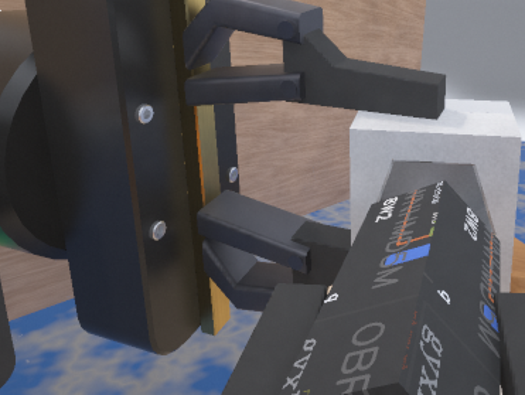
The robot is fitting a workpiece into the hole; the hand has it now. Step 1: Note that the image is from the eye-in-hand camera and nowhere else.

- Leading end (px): [430, 240]
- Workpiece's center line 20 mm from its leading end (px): [415, 304]
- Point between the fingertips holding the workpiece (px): [409, 311]
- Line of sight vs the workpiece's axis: 34 degrees
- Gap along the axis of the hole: 8 mm
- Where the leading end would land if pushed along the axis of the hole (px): [431, 221]
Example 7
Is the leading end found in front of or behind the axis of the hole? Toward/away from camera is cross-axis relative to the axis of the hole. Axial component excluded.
Behind
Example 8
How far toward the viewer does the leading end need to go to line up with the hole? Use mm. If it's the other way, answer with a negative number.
2
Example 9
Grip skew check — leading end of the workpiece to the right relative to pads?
Yes
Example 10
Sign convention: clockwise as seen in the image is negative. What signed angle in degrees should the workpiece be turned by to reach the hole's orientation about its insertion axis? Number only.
-26
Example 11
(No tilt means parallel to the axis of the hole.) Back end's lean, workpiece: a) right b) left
b
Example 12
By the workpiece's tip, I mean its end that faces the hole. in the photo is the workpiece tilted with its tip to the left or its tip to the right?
right
